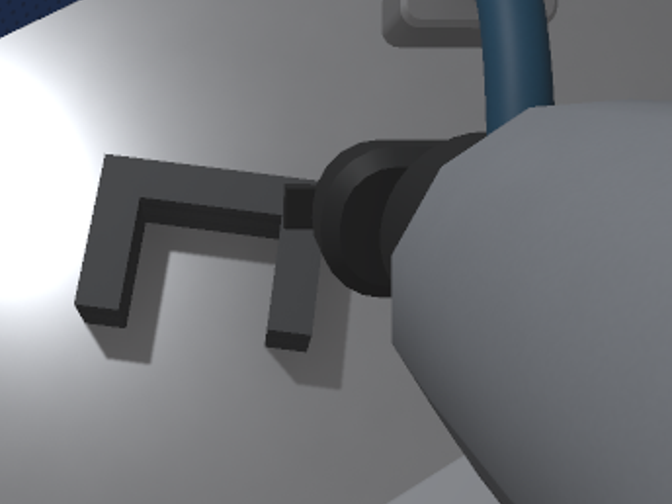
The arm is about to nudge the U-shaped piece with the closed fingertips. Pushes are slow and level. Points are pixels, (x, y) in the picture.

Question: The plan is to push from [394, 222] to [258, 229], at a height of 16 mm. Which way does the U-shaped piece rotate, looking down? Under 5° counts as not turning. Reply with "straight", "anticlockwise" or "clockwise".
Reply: straight
